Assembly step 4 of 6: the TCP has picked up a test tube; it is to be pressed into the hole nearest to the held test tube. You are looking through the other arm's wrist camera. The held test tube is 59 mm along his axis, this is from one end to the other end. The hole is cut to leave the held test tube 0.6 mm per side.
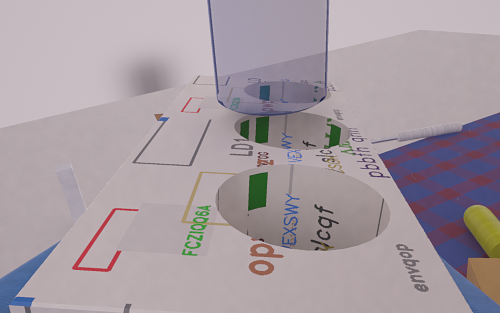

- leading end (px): (271, 97)
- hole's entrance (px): (291, 127)
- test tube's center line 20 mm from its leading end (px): (268, 14)
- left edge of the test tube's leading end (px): (223, 98)
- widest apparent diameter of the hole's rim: 117 px
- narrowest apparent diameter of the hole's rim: 38 px
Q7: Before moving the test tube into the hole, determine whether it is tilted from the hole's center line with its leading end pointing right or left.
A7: right
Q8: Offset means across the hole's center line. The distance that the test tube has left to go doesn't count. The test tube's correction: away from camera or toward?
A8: Toward the camera.
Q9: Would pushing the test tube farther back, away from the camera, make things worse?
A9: Yes
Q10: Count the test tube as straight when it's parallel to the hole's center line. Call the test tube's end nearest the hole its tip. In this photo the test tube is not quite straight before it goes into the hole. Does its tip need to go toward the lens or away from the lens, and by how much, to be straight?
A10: Toward the lens, 5°
